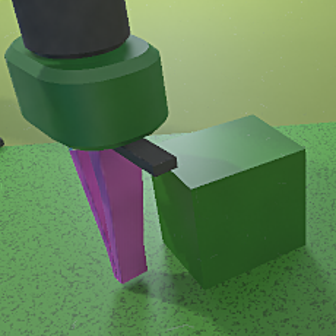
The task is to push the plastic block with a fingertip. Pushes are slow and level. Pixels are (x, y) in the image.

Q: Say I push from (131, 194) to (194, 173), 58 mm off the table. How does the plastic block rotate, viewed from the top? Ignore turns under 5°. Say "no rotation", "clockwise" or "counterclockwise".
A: no rotation
